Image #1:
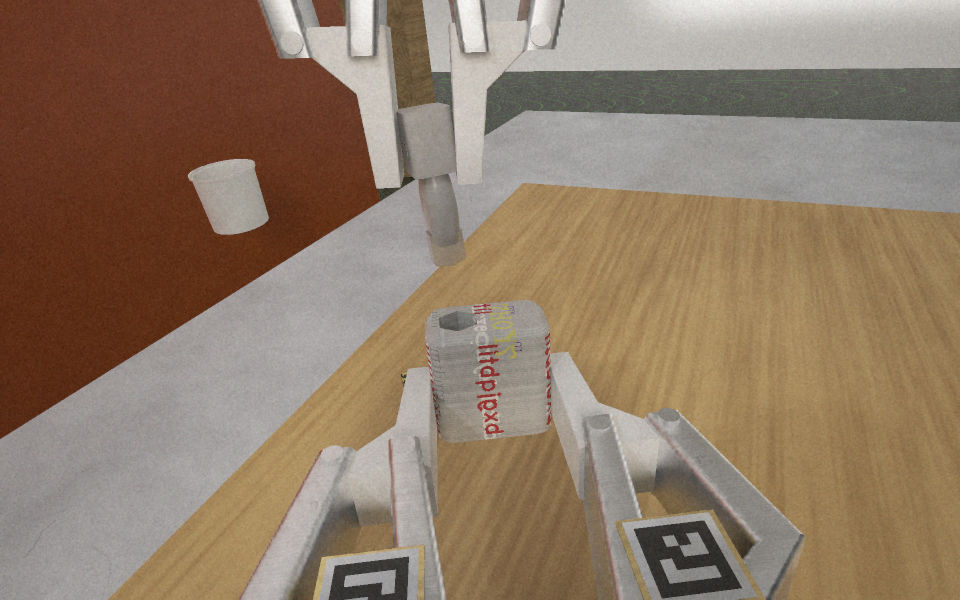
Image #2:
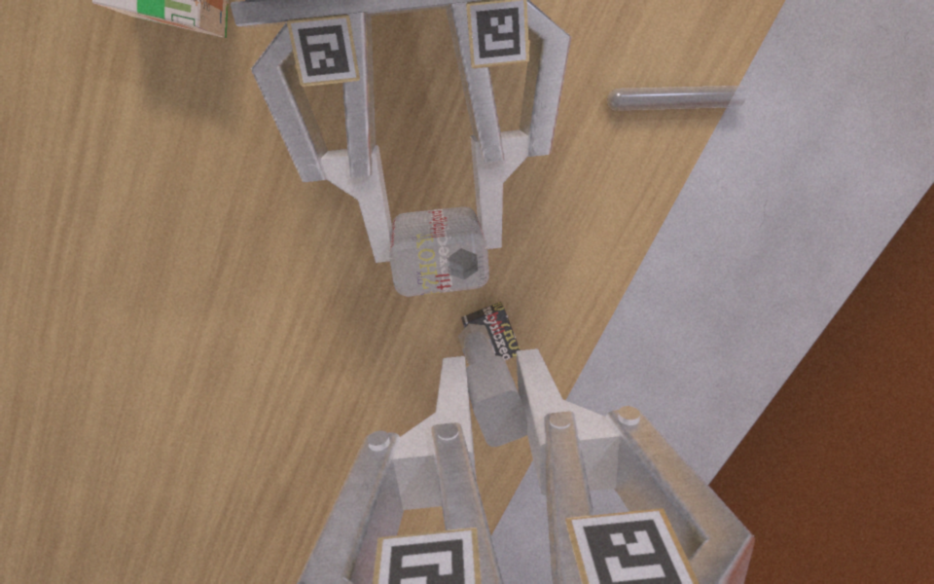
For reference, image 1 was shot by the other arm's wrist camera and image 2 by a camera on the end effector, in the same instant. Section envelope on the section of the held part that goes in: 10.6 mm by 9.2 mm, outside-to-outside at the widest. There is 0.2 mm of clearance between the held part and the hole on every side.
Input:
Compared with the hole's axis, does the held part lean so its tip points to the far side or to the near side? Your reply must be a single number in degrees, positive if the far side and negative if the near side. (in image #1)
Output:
0
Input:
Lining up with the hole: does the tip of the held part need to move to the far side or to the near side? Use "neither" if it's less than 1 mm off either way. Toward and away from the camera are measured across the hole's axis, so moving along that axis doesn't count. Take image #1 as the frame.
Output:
near side
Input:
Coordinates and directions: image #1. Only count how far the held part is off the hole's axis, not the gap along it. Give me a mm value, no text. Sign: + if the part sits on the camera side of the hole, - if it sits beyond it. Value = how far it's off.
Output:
-22
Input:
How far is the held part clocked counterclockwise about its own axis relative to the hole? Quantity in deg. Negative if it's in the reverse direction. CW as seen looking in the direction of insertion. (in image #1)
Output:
14
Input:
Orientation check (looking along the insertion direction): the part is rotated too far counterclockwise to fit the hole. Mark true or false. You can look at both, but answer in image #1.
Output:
True
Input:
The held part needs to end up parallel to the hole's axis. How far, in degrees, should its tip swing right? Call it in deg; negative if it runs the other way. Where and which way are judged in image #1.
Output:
-4
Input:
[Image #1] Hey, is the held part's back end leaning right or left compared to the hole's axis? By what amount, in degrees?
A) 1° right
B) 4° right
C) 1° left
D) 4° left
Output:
D
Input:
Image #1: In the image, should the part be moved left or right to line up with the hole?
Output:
Right
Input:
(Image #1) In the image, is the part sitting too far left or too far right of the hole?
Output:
Left
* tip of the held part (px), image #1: x=448, y=260
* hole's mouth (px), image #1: x=457, y=320
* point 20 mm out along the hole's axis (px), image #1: x=449, y=246
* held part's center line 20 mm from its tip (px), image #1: x=436, y=191
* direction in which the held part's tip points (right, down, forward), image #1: [0.14, 0.89, 0.44]
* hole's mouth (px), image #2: x=462, y=264
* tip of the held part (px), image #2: x=473, y=336
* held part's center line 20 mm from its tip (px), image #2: x=486, y=371
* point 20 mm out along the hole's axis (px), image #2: x=468, y=291
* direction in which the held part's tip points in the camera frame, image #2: [-0.17, -0.43, 0.89]
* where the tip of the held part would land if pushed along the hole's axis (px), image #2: x=471, y=323
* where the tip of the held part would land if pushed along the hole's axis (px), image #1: x=451, y=285
